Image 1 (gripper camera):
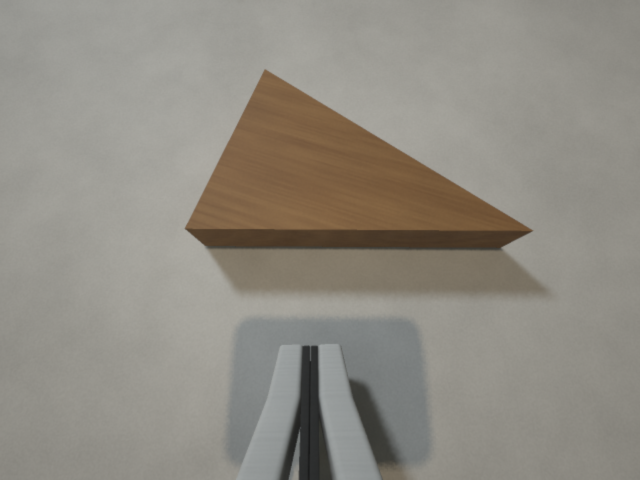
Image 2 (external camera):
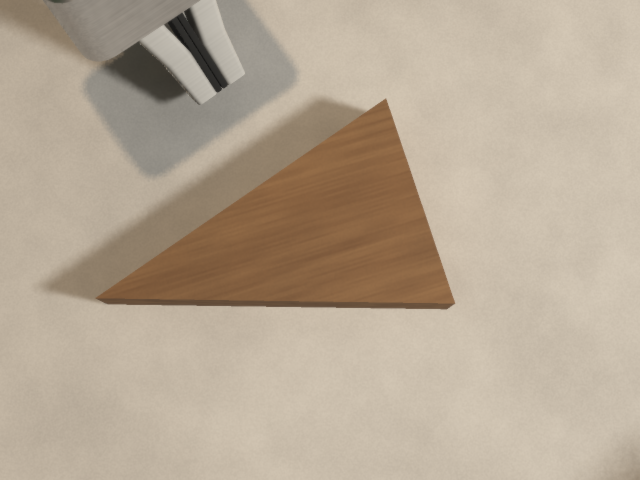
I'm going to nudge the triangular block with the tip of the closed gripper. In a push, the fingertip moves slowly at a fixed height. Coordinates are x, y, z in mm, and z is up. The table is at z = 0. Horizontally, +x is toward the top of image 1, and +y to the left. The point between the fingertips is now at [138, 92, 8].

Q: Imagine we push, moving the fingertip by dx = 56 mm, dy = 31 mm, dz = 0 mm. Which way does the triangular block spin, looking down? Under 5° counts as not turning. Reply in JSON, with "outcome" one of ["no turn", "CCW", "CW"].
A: {"outcome": "CW"}

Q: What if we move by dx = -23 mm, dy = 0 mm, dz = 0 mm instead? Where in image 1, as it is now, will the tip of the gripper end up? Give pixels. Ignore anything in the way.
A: [310, 438]
